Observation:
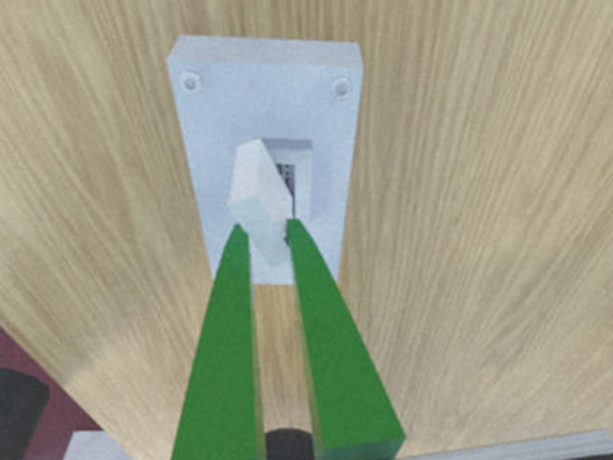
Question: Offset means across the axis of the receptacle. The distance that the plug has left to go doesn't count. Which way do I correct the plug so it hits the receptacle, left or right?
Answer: right

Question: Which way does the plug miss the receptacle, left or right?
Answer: left

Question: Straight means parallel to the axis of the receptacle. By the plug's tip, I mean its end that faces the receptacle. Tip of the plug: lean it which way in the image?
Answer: Right

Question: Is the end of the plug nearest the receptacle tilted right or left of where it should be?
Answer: left

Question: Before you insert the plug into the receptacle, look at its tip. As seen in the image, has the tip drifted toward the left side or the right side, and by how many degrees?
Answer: The left side, 2 degrees

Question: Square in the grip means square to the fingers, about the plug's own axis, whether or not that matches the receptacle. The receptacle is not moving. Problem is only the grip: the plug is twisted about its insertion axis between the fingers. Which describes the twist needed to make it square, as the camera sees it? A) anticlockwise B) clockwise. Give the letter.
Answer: B

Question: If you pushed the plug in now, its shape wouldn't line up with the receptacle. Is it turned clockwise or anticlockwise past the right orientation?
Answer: It's turned anticlockwise past it.

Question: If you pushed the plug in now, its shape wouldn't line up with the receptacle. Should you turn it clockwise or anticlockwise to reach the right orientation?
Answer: Turn it clockwise.

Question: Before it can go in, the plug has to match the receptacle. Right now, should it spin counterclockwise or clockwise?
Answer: clockwise

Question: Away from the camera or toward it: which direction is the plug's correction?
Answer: Away from the camera.
